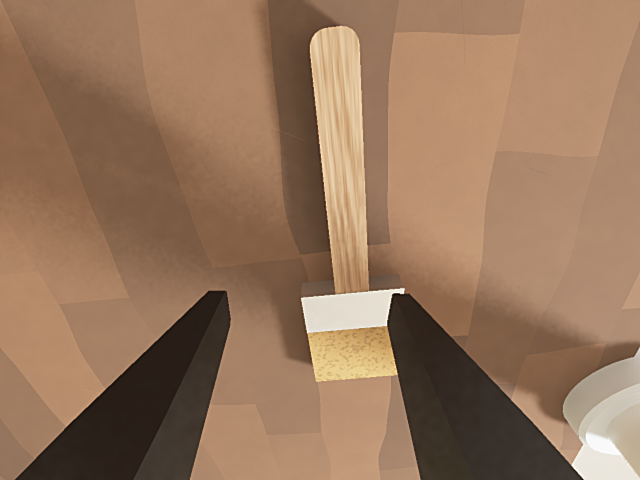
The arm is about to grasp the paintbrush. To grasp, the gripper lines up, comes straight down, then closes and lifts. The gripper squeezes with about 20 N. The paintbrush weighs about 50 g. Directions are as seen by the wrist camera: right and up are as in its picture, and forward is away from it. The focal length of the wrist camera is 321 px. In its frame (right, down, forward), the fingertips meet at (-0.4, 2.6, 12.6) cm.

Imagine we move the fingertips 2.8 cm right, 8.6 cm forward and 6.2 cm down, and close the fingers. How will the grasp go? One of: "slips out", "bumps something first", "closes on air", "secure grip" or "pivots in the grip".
secure grip

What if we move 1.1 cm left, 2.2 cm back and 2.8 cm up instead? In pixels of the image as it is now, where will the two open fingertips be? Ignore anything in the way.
(177, 231) and (371, 235)

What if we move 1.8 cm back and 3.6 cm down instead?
(213, 425) and (400, 425)

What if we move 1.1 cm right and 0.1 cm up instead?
(256, 302) and (416, 304)
